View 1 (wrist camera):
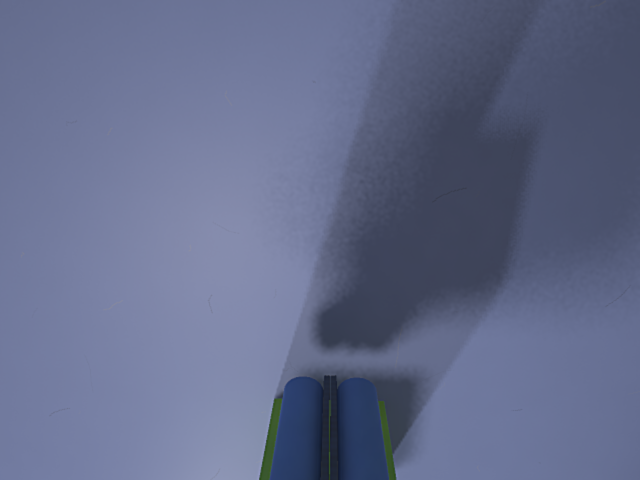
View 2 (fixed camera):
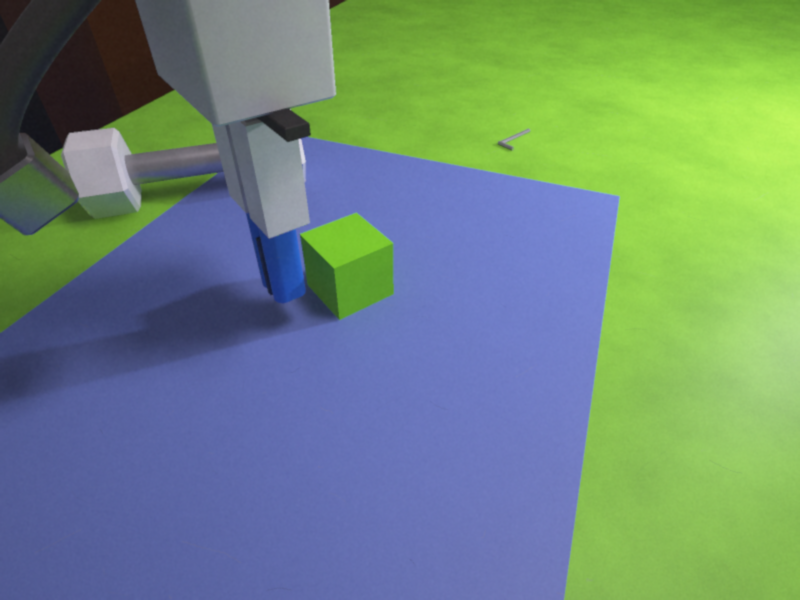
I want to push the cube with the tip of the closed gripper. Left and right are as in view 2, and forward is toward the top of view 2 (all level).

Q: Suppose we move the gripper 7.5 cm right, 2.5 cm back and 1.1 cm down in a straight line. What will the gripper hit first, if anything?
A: The cube
